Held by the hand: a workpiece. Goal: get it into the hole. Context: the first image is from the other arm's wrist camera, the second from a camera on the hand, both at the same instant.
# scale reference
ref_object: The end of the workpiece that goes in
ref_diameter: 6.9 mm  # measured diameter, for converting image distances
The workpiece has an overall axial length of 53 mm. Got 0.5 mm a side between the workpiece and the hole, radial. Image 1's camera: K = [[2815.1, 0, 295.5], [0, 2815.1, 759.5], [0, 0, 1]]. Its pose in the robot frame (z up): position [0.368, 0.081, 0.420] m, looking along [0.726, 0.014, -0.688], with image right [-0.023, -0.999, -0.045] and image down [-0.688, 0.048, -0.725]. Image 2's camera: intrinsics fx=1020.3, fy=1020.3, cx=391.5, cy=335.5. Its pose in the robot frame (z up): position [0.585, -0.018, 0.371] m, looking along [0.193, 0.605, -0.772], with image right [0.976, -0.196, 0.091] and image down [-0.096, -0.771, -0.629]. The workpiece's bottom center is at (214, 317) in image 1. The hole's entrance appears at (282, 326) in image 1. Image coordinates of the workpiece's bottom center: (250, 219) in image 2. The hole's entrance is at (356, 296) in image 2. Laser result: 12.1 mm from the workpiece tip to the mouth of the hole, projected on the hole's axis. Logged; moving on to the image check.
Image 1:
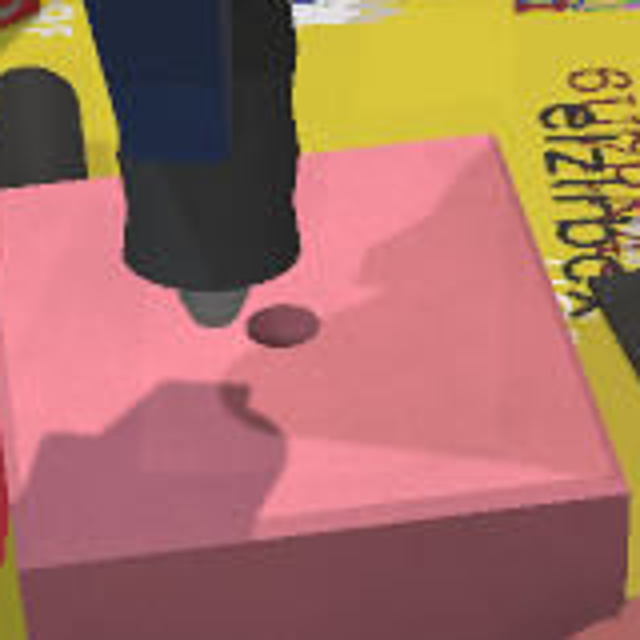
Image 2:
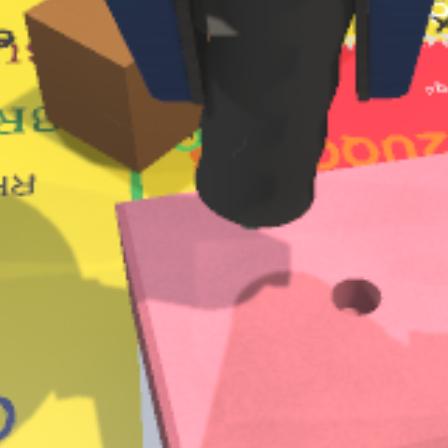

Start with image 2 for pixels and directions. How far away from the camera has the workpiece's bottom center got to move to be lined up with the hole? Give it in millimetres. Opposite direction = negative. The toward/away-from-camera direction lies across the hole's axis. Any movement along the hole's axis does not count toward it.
-3.6

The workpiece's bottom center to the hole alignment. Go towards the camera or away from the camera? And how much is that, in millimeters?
towards, 3.6 mm

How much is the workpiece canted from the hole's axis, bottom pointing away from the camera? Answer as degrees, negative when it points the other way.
1

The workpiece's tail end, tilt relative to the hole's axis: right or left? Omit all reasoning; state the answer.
right

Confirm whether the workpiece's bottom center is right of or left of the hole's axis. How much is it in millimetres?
left, 16.4 mm

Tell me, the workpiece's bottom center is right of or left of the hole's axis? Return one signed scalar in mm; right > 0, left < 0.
-16.4
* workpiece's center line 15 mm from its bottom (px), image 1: (209, 174)
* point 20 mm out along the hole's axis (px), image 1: (273, 157)
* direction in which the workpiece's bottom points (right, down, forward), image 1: [0.02, 0.80, 0.60]
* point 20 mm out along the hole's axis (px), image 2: (365, 202)
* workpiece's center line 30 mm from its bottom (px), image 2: (275, 50)
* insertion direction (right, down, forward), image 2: [-0.09, 0.63, 0.77]
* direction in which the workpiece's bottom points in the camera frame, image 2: [-0.21, 0.61, 0.76]
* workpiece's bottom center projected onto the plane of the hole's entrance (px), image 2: (251, 275)
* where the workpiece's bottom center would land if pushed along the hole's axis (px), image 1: (222, 418)
